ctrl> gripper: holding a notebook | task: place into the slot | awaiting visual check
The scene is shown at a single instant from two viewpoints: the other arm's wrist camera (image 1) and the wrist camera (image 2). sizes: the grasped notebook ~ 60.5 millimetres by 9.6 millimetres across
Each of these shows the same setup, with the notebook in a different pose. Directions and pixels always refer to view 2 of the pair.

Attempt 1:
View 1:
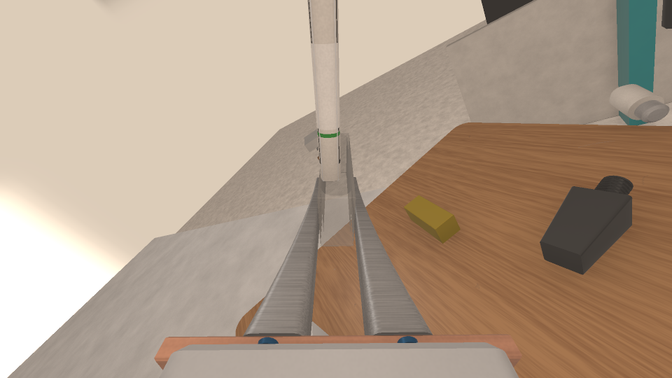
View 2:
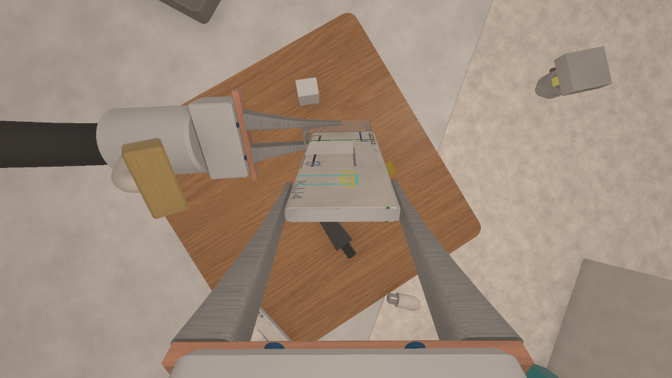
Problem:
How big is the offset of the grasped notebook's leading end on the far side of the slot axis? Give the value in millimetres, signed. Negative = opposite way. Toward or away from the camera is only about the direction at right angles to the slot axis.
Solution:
-3

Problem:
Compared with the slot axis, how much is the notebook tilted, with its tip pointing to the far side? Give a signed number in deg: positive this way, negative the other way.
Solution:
1

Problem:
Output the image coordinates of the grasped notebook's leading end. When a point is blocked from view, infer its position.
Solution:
(342, 136)

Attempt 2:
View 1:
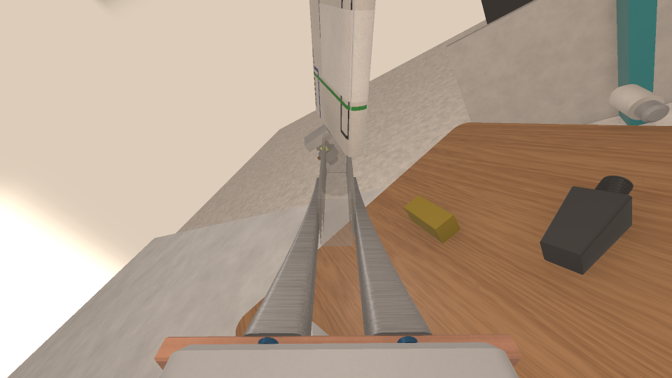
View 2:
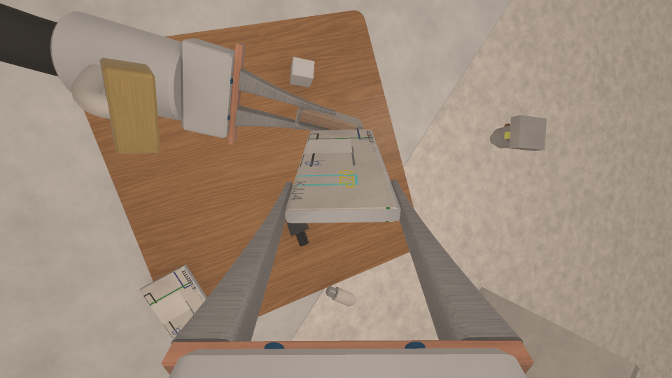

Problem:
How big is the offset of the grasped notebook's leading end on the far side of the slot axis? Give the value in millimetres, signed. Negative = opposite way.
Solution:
5

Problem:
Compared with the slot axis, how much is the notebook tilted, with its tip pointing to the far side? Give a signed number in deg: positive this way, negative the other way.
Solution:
1

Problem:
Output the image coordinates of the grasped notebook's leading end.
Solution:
(340, 134)
